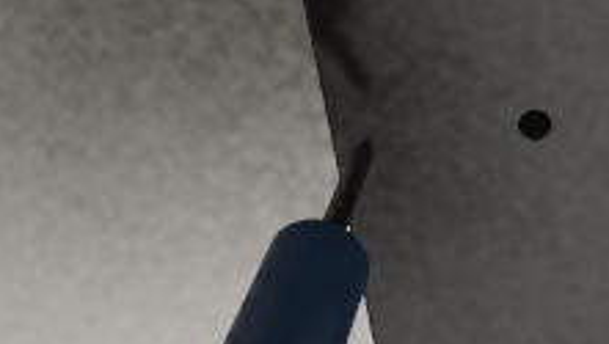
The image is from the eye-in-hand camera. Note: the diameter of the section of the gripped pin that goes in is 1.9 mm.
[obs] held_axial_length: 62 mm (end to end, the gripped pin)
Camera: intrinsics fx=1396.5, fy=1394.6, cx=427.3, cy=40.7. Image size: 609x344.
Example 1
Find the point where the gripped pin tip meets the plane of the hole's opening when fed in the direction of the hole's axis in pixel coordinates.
[370, 114]
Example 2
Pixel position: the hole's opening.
[535, 124]
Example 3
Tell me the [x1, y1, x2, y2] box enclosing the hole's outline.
[518, 109, 551, 140]
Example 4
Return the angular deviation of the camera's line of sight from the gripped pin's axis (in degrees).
28 deg
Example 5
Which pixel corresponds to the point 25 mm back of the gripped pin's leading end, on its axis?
[303, 301]
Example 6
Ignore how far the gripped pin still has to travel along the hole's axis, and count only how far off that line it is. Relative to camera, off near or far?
Near
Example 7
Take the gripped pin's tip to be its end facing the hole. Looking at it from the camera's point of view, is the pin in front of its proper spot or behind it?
front
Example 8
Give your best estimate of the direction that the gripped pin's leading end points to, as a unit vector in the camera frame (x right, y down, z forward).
[0.14, -0.37, 0.92]
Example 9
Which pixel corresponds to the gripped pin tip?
[368, 140]
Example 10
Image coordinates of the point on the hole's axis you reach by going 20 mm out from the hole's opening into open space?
[552, 239]
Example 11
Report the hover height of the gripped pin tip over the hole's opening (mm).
5.2 mm
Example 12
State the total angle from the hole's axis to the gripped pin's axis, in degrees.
7 deg
